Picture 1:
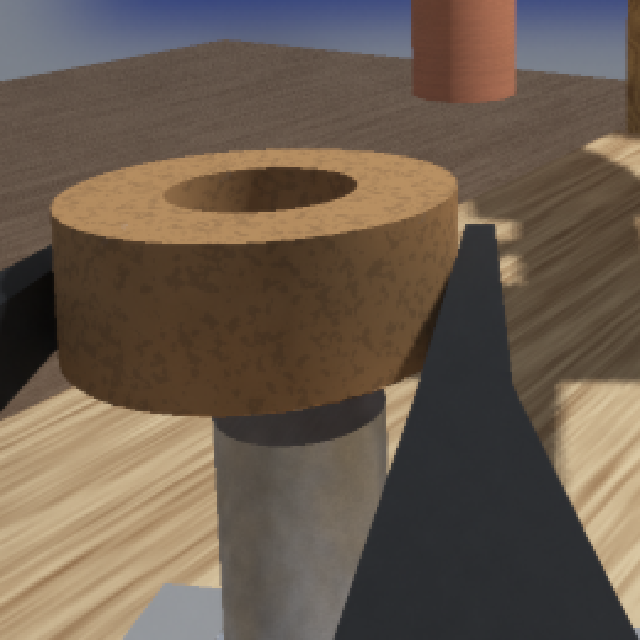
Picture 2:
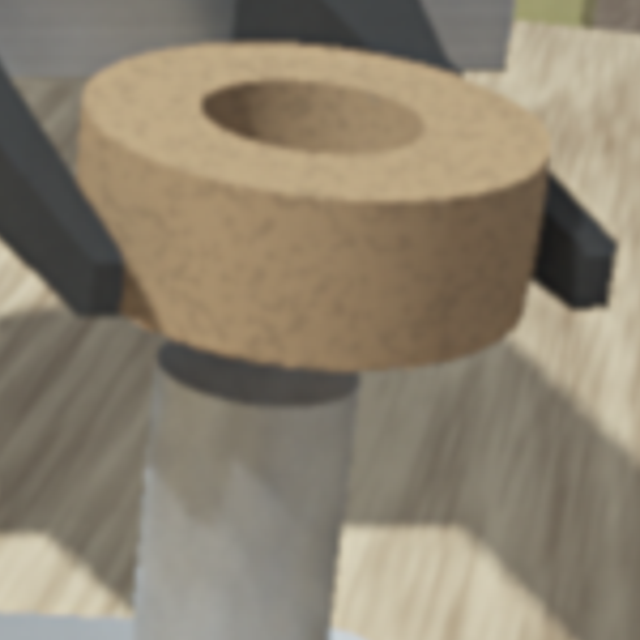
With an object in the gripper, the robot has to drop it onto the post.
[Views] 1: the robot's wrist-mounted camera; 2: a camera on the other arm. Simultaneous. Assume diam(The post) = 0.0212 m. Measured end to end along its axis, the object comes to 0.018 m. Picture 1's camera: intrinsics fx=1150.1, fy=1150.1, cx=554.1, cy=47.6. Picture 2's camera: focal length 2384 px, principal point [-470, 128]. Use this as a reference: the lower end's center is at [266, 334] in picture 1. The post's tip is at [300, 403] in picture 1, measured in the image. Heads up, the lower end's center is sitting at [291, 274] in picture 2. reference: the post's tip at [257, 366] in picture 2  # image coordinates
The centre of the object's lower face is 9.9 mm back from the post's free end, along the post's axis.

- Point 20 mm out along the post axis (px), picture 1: [294, 250]
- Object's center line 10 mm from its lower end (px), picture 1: [264, 254]
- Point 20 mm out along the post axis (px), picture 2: [275, 192]
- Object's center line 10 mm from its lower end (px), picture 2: [302, 188]
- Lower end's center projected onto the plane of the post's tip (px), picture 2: [282, 359]
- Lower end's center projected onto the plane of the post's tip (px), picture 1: [270, 410]

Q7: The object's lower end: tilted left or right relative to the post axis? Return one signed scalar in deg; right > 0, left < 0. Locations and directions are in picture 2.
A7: -1.0

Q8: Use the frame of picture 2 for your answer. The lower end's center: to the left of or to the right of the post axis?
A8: Right

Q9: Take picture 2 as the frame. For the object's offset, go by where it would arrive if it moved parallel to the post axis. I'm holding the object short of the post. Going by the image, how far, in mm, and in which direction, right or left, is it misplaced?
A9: 2.5 mm, right

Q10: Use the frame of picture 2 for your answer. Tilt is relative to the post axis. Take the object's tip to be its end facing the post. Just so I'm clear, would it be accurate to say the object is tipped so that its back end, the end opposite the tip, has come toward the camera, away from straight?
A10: Yes

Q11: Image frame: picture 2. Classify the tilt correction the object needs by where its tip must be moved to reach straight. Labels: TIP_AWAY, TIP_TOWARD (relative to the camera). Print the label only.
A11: TIP_TOWARD

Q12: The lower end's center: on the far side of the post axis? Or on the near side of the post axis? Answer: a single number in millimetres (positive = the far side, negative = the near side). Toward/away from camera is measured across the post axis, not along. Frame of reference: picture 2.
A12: 2.8

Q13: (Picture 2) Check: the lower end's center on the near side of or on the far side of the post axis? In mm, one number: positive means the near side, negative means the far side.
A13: -2.8

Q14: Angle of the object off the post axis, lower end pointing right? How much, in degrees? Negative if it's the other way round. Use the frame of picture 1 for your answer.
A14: -0.6
